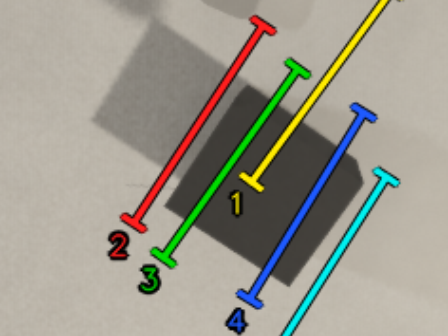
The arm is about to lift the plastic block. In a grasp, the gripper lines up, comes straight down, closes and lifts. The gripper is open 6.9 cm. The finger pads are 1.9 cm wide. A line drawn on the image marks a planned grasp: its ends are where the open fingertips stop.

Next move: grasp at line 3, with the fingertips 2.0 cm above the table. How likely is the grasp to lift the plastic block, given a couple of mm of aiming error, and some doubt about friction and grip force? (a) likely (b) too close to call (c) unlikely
a
